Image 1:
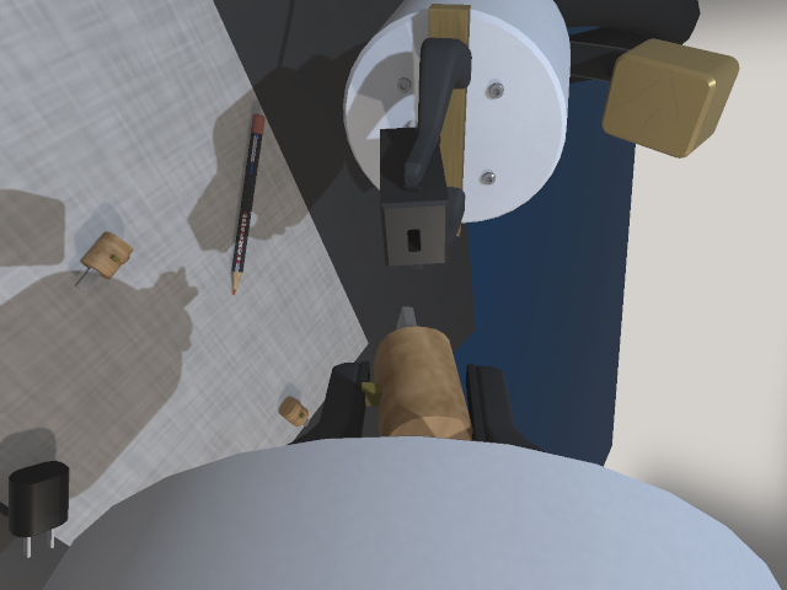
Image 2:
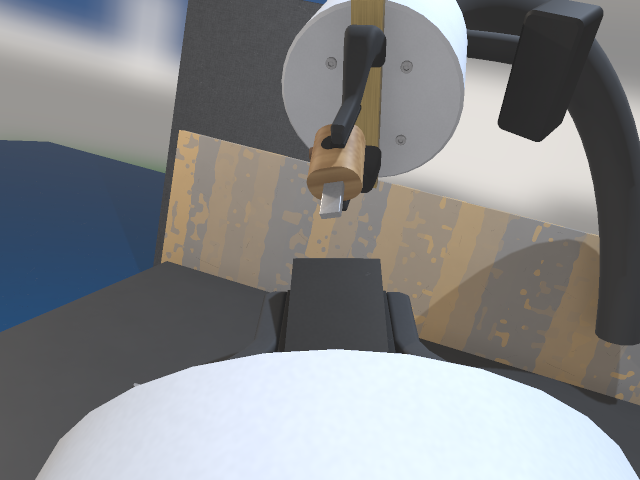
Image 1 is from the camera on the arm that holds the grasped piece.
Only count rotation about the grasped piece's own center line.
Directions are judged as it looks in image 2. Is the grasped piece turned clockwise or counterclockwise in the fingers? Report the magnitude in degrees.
13 degrees counterclockwise
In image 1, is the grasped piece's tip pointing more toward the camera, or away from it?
away
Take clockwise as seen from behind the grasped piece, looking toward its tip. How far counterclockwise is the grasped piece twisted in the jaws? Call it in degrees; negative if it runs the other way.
-13
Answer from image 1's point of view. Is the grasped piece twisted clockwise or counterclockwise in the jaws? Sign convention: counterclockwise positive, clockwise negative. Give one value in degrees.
-13
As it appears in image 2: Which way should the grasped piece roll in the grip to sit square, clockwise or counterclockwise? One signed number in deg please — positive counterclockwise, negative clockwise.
-13
